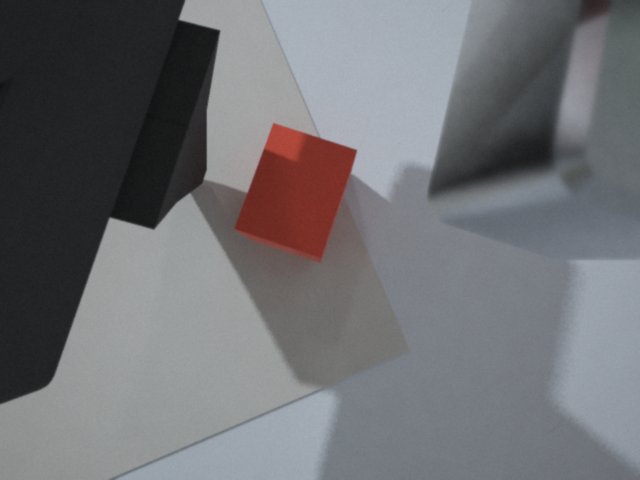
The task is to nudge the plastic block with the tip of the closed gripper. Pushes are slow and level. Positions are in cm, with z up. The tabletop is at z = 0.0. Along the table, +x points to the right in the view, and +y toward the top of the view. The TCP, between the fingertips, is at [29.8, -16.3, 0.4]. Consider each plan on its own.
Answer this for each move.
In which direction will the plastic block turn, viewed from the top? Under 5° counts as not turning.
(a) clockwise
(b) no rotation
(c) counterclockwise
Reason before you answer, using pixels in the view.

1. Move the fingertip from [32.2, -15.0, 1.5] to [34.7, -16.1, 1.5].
Center of mass: [298, 197]
Path: [237, 137] to [295, 162]
Looking along the push, its line passes 1.3 cm left of the center of mass.
Pushing on the left turns it clockwise.
Answer: a

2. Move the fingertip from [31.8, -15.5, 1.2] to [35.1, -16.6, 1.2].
Center of mass: [298, 197]
Path: [230, 150] to [306, 174]
Looking along the push, its line passes 1.1 cm left of the center of mass.
Pushing on the left turns it clockwise.
Answer: a

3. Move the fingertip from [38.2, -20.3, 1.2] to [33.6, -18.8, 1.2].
Center of mass: [298, 197]
Path: [378, 261] to [270, 225]
Looking along the push, its line passes 1.5 cm left of the center of mass.
Pushing on the left turns it clockwise.
Answer: a
